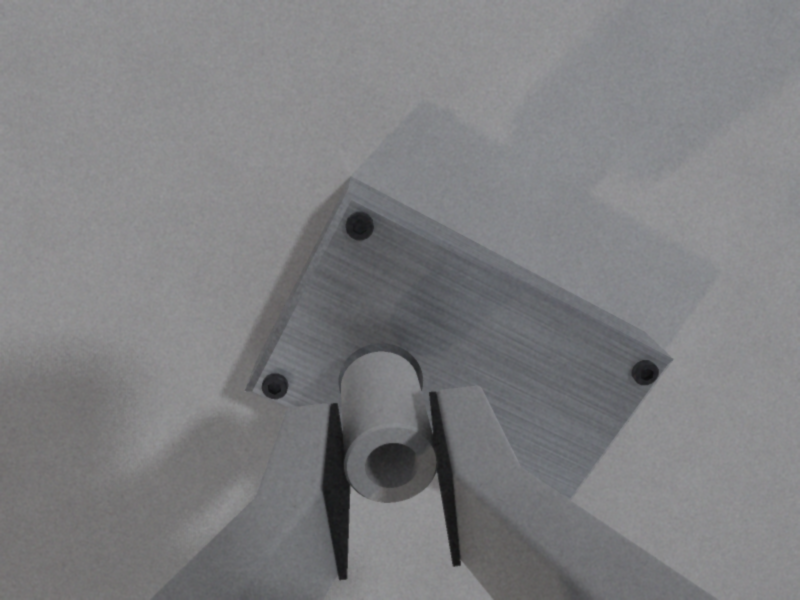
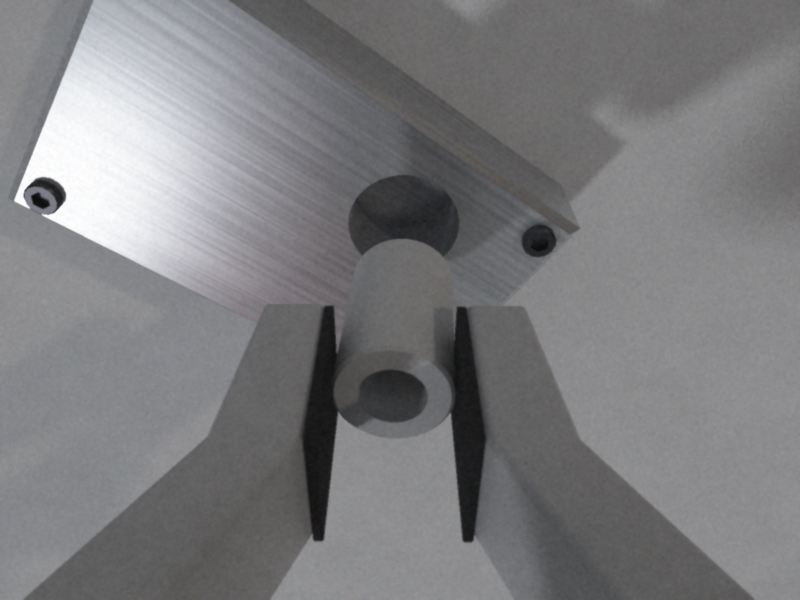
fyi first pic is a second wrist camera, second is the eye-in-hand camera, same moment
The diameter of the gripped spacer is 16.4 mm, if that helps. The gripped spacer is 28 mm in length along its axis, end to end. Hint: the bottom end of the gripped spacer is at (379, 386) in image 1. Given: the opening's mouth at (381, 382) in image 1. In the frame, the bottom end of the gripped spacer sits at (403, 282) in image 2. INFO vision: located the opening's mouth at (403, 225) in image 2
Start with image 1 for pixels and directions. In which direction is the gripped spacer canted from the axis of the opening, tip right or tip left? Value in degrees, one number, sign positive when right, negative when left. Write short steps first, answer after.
Tip at (379, 386)
20 mm back along its center line: (388, 440)
If it were straight, that would be at (381, 437)
The difference has a component of 6.3 px right
At about 5.49 px/mm, that's 6.3 / 5.49 = 1.1 mm
Its tail end leans asin(1.1 / 20) = 3° that way, so its tip points left
Final answer: -3
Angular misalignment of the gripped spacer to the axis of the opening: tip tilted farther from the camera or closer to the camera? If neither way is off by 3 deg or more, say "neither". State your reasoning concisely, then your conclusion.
If it were straight, the gripped spacer would be seen about 27° from end-on
It's seen about 29° from end-on
Its tail end leans 29 - 27 = 2° farther from the camera, so its tip points closer to the camera
Final answer: neither
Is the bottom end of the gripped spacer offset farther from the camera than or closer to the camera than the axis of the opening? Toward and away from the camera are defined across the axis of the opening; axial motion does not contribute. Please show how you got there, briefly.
Image 1: tip at (379, 386), opening at (381, 382)
Image 2: tip at (403, 282), opening at (403, 225)
Let g be the gap along the axis, d the offset away from image 1's camera, and s the offset to the right in image 1
s ≈ -0.3 mm
In image 1 it looks 0.9 mm out along the axis: 0.45 g + 0.89 d = 0.9
In image 2 it looks 9.3 mm out along the axis: 0.5 g - 0.86 d - 0.09 s = 9.3
Solving: g = 10.8 mm, d = -4.5 mm
Final answer: closer
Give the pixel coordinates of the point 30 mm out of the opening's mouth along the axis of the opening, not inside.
(383, 455)
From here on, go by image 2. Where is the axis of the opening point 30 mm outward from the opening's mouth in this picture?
(404, 335)
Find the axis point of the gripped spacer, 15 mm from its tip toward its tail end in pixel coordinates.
(398, 337)
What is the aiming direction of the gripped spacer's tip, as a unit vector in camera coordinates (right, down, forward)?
[0.05, -0.56, 0.83]
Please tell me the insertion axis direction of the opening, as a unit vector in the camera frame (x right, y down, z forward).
[0.00, -0.60, 0.80]
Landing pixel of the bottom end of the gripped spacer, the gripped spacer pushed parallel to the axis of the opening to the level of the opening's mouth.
(402, 247)
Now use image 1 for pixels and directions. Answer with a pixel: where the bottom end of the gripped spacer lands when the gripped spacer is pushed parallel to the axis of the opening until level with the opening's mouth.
(379, 364)
